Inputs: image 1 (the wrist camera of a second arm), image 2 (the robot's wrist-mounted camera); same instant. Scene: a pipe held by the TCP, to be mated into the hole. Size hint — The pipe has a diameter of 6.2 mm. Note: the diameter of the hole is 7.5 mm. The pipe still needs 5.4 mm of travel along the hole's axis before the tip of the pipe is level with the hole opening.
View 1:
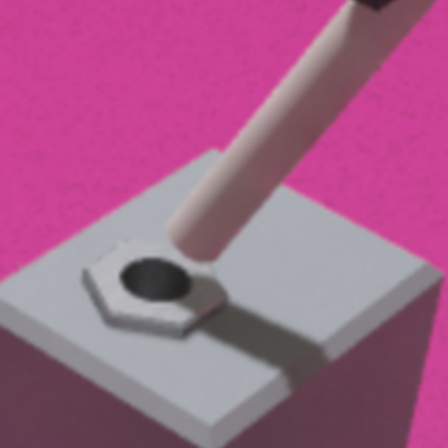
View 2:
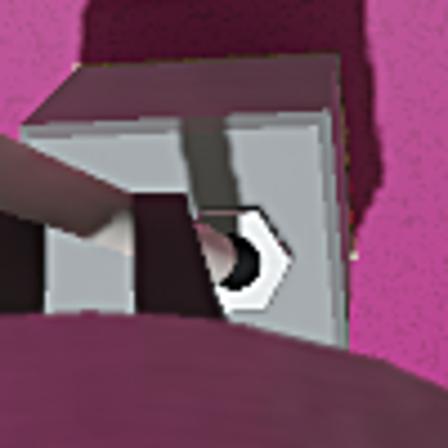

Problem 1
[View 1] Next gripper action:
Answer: Tilt the pipe's rear end 25 degrees left and 5 degrees away from the camera, pivoting on its tip. Move the pipe 3.2 mm left. Then push it straight in.

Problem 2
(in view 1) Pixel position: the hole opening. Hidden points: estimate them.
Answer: [156, 280]

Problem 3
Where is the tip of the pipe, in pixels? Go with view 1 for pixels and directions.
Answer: [193, 239]

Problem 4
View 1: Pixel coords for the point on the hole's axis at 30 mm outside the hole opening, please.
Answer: [188, 26]

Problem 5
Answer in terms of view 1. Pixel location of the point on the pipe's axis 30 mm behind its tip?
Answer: [361, 38]

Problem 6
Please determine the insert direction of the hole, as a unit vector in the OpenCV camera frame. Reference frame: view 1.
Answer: [-0.09, 0.80, 0.59]

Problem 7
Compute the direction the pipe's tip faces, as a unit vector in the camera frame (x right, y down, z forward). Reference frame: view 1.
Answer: [-0.49, 0.62, 0.61]

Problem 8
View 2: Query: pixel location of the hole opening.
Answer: [232, 262]

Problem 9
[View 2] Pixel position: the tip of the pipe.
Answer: [211, 256]

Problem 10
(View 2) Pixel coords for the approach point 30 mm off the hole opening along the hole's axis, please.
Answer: [208, 346]

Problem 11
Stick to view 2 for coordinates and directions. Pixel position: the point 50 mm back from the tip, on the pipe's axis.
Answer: [61, 196]

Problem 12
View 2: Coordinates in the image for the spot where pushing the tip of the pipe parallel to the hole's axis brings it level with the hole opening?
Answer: [215, 244]

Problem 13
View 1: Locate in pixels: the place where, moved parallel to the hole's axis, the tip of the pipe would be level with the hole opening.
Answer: [187, 282]
